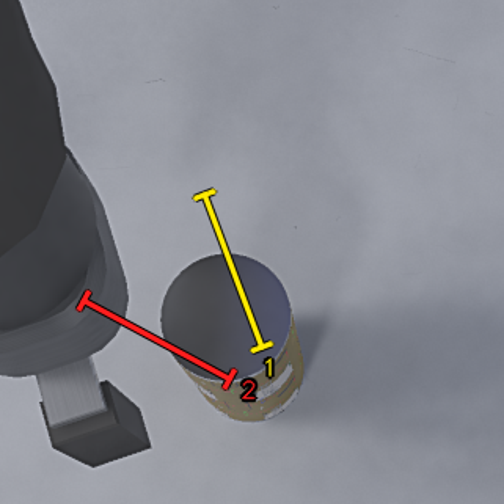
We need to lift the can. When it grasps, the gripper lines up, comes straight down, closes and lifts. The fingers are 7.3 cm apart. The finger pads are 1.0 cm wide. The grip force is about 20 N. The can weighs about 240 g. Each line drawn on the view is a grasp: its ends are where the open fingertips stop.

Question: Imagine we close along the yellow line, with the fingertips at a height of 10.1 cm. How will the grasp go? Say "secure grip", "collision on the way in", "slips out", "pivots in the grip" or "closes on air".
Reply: collision on the way in
